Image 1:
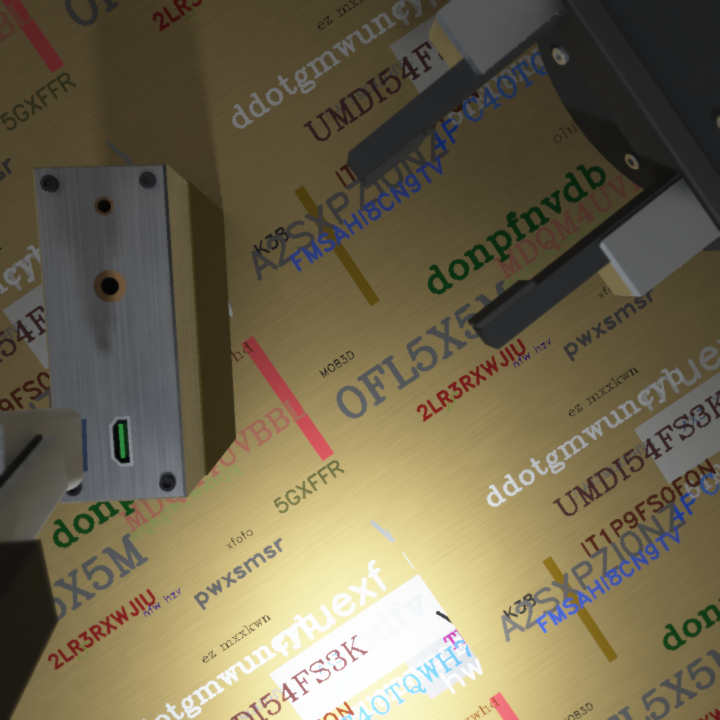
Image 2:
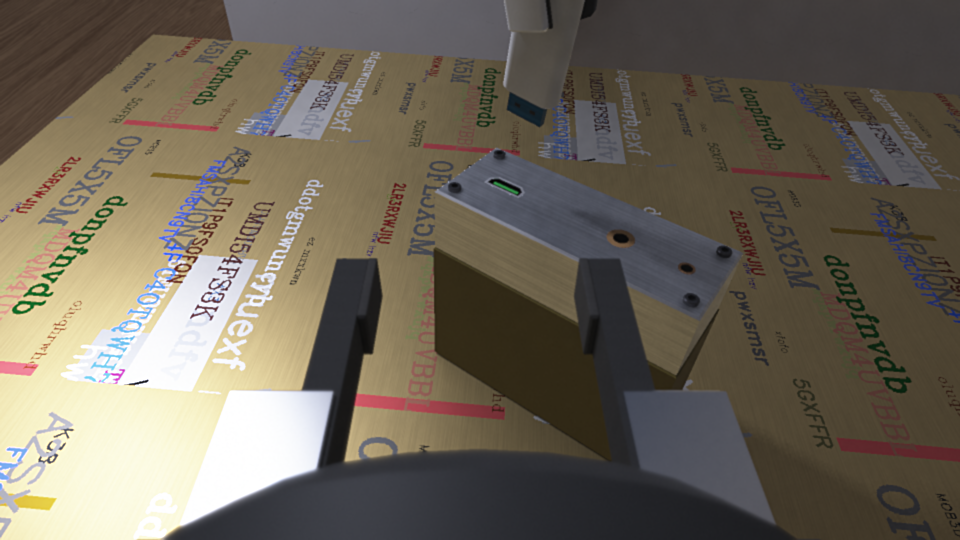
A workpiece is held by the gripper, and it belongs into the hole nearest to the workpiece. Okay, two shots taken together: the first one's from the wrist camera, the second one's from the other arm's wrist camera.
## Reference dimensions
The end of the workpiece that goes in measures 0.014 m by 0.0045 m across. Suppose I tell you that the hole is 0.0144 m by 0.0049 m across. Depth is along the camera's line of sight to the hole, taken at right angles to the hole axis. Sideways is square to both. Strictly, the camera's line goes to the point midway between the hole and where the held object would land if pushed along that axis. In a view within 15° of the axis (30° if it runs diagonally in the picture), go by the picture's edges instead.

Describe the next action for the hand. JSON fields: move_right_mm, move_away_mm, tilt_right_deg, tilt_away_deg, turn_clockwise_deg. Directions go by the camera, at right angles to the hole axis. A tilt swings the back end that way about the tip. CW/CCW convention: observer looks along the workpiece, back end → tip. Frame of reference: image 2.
{"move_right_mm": -5.0, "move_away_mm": 3.3, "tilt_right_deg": -4, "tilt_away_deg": 7, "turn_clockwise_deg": 0}
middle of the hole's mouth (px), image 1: (121, 441)
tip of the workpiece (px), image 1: (78, 445)
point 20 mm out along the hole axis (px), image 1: (97, 456)
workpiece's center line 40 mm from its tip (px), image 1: (7, 462)
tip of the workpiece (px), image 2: (526, 116)
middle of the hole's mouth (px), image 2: (505, 186)
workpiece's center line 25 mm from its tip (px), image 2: (539, 50)
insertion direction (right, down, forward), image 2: [-0.04, 0.72, 0.69]
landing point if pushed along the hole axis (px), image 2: (518, 192)
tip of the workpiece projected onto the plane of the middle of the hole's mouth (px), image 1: (120, 423)
